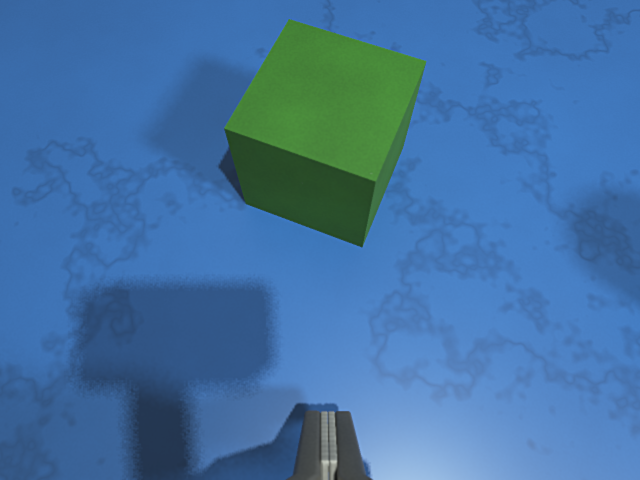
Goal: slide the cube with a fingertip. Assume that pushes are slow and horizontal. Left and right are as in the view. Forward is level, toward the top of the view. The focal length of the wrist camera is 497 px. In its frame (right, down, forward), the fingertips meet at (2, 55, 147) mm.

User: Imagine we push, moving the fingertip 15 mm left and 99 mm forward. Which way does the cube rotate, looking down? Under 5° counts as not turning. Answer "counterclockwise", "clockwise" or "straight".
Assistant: clockwise

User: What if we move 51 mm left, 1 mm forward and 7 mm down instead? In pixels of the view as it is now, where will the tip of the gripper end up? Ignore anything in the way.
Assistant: (161, 423)

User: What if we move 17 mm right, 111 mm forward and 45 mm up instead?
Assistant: (384, 24)
